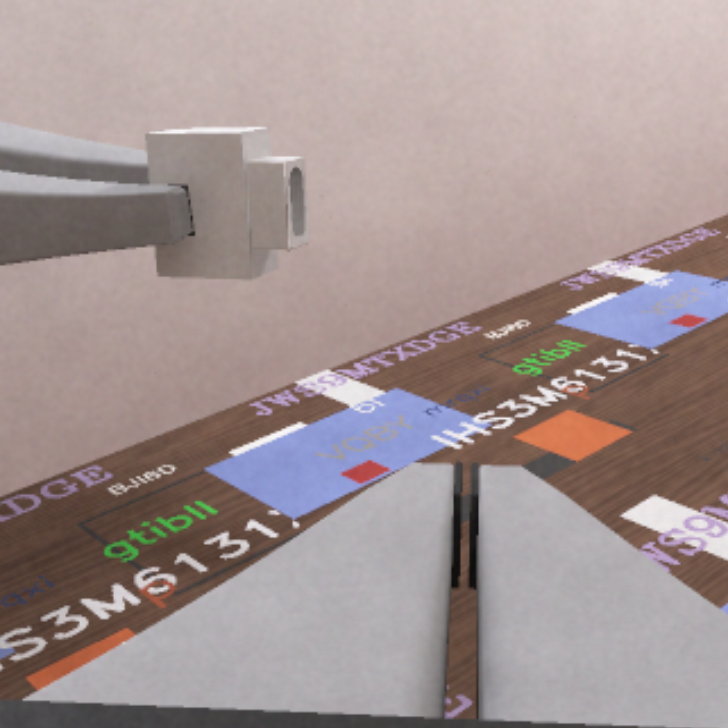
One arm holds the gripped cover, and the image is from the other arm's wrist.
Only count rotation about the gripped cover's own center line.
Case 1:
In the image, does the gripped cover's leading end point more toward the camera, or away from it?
Toward
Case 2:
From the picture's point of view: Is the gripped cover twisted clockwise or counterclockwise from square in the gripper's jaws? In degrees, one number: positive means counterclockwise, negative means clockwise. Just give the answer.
-7
